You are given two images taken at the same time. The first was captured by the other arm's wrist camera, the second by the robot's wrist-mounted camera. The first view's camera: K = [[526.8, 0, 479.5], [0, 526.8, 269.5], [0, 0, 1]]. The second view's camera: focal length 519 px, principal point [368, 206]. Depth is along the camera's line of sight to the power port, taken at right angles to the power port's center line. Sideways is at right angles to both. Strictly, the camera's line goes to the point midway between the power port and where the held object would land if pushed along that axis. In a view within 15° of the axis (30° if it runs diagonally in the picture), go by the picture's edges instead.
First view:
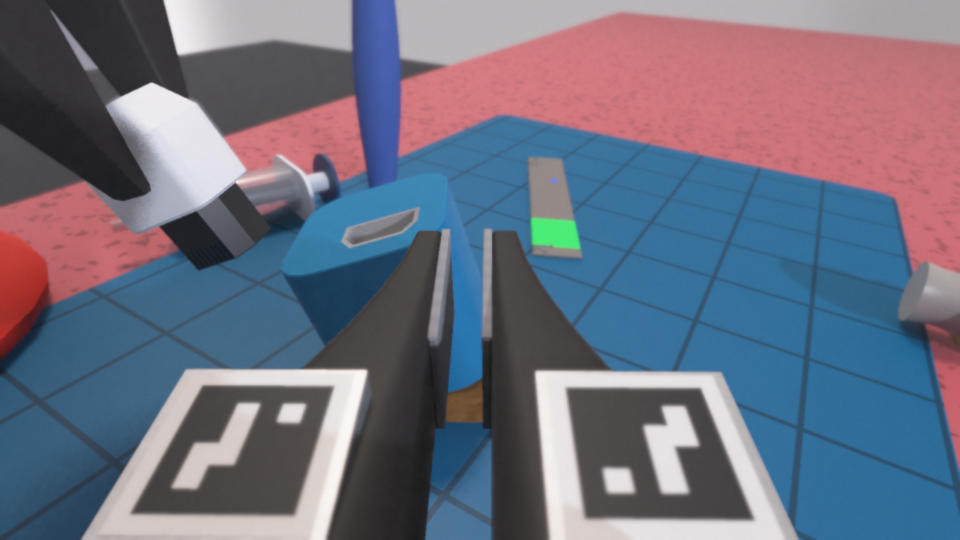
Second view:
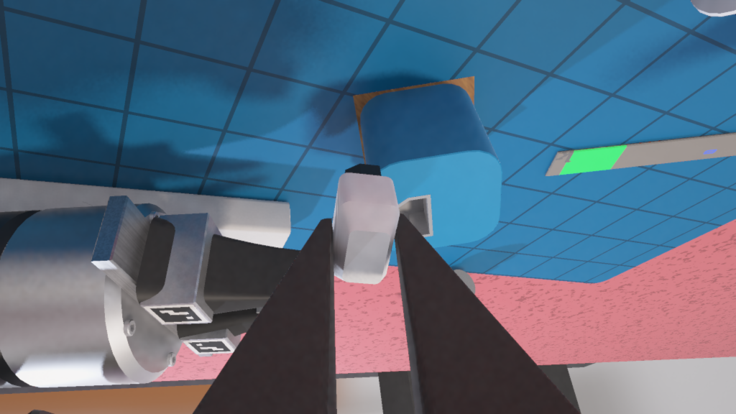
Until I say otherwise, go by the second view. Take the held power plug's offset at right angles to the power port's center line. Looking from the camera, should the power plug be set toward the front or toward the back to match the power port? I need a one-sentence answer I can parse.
It should be set toward the back.

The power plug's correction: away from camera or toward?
Away from the camera.

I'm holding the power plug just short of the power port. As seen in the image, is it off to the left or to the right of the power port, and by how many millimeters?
To the left, 14.9 mm

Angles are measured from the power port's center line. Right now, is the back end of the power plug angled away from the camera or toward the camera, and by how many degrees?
Toward the camera, 9 degrees

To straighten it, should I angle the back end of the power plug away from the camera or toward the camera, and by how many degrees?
Away from the camera, 9 degrees

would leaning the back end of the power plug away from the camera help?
yes

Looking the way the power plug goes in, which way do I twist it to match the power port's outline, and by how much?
Counterclockwise, 17°
